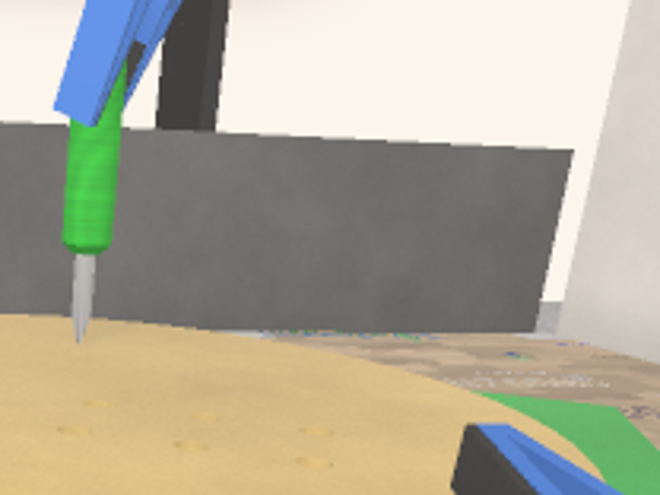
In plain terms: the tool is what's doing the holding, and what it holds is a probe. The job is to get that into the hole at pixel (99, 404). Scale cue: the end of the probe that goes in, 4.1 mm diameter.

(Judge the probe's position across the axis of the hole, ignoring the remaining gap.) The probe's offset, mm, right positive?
-5 mm
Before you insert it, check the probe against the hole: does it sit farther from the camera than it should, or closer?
Farther
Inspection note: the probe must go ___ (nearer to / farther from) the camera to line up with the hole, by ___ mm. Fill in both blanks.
Nearer to, 47 mm
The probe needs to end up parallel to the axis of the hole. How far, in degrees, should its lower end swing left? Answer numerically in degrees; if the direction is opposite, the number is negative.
0
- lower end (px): [78, 344]
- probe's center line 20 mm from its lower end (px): [86, 247]
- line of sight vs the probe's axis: 79°
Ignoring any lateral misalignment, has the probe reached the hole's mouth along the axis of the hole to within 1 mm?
yes
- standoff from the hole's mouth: 1 mm
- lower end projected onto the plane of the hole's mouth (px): [78, 347]
